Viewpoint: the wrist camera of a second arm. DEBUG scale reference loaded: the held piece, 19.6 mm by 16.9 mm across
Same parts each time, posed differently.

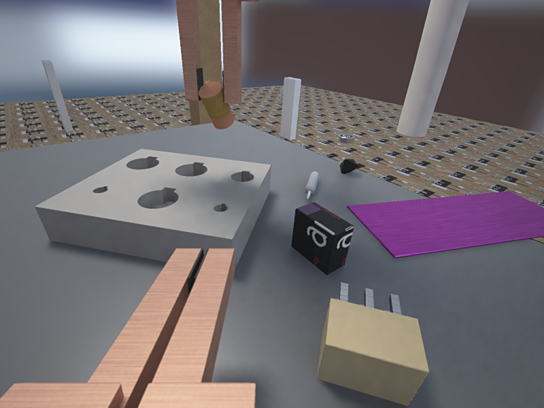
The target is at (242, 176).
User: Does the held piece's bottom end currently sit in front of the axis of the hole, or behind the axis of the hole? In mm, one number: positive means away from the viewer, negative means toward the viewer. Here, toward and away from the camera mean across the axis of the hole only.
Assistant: 11
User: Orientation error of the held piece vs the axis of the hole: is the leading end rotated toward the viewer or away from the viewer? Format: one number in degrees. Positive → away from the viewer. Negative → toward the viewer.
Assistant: 26.8
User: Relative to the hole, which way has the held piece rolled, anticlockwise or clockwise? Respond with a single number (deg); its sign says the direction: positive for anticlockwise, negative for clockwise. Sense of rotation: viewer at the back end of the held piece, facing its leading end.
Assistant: 28.2

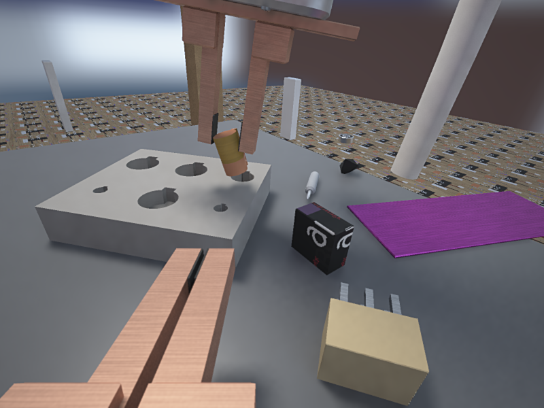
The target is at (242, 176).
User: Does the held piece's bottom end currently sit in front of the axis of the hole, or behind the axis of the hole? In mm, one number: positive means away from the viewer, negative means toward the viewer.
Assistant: -18
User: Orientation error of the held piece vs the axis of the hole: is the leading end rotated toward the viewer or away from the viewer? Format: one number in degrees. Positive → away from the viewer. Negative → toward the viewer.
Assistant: -2.1
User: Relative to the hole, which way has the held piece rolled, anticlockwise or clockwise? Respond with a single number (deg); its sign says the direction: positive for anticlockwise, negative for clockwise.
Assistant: -24.6

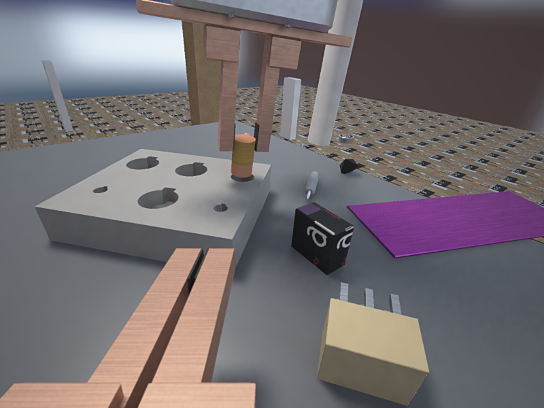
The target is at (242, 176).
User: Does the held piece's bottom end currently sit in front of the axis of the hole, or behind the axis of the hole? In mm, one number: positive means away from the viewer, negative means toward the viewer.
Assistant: -3
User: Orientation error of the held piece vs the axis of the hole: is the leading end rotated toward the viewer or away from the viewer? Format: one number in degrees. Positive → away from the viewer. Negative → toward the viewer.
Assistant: 3.8
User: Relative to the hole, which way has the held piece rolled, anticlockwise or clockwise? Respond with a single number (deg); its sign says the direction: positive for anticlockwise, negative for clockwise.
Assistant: 4.9

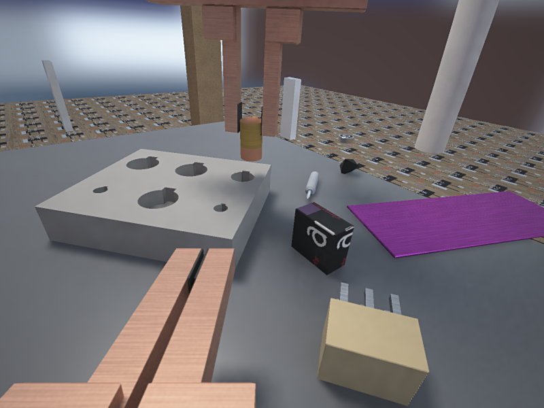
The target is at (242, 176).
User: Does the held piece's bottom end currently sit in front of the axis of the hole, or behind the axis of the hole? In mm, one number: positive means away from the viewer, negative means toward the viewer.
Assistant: -1
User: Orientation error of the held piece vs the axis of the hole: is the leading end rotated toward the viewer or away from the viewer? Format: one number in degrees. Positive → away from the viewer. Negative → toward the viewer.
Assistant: 2.2
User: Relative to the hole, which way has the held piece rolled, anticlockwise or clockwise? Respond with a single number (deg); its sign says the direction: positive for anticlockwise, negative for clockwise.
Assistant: -1.2

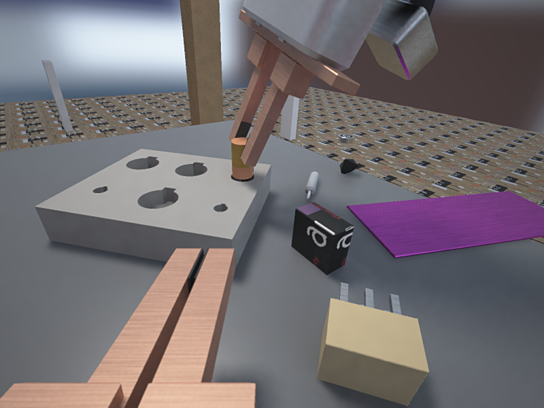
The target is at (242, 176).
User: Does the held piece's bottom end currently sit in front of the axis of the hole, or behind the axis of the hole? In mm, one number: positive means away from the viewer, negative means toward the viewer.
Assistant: 0
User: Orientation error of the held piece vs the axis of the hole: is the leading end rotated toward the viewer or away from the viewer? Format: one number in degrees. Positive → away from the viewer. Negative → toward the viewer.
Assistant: 2.0
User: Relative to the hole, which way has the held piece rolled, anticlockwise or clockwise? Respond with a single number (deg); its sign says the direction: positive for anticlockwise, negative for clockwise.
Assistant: -28.8

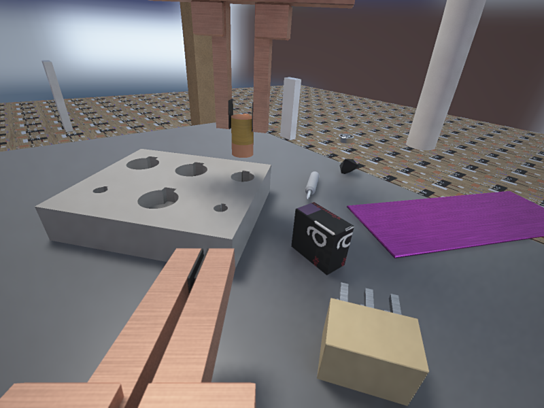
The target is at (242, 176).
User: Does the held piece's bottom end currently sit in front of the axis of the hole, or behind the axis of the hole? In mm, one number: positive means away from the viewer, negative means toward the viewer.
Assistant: 0
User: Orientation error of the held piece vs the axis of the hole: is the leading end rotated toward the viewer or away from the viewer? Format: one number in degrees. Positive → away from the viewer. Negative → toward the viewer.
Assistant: 0.0
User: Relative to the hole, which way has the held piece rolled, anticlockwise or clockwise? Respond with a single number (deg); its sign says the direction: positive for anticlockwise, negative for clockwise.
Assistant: 0.0

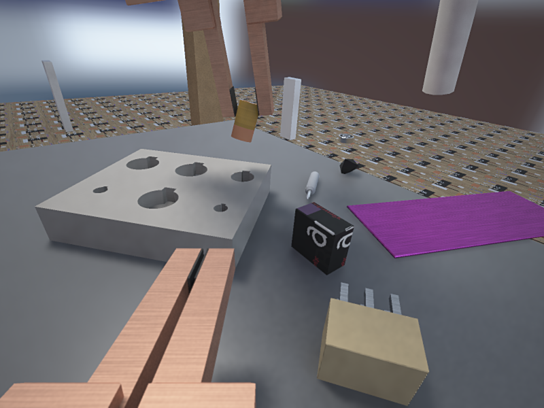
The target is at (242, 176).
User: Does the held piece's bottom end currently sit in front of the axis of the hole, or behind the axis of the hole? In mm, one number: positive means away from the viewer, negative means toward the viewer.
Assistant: 11
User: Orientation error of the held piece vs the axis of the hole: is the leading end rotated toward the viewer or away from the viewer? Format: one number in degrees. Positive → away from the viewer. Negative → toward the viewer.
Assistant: -9.5
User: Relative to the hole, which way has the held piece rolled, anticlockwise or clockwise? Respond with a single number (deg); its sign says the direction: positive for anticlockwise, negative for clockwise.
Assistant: 9.7

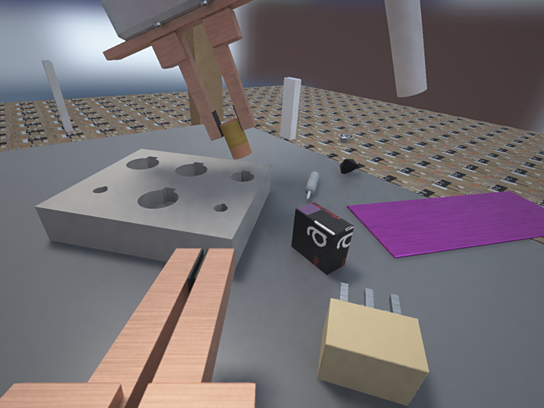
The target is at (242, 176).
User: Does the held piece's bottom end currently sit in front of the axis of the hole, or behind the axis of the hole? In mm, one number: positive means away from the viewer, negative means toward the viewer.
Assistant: 13
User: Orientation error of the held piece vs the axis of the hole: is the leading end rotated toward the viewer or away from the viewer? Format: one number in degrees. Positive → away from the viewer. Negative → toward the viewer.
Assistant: -5.3
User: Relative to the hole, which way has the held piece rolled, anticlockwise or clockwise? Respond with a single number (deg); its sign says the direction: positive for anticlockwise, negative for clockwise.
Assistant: 5.8
